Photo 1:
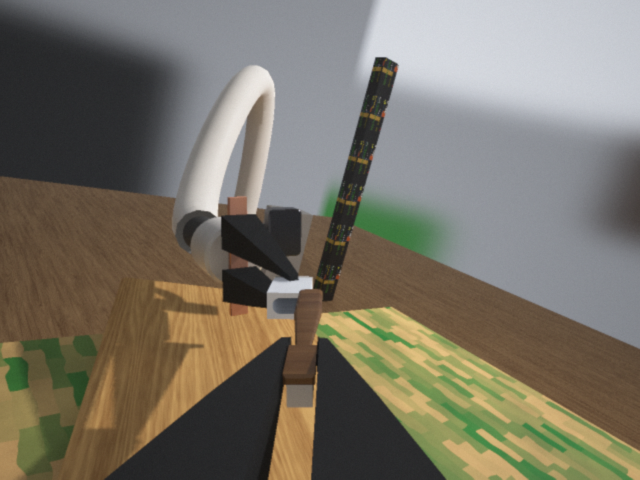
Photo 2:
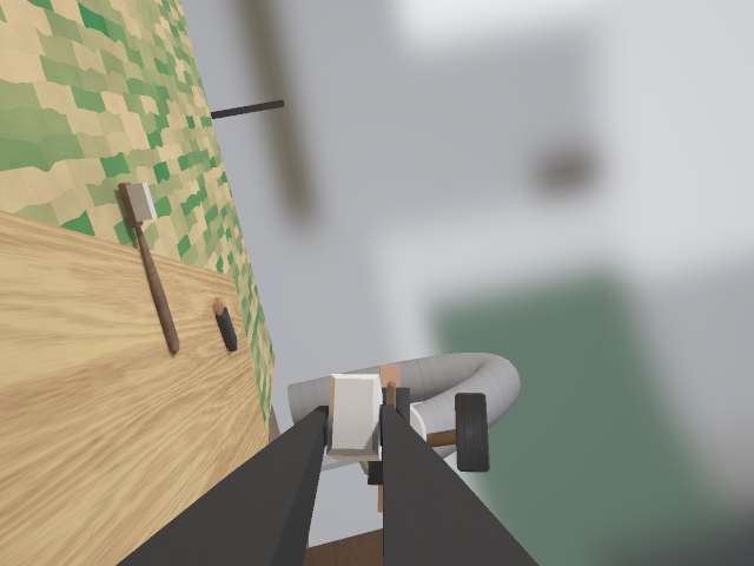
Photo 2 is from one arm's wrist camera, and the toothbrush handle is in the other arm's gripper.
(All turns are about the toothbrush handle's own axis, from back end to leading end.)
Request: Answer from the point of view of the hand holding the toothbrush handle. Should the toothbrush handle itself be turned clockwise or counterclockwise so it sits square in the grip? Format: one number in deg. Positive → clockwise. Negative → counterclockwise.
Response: +1
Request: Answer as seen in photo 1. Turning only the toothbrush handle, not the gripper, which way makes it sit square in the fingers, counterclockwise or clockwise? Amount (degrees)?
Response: 1 deg clockwise
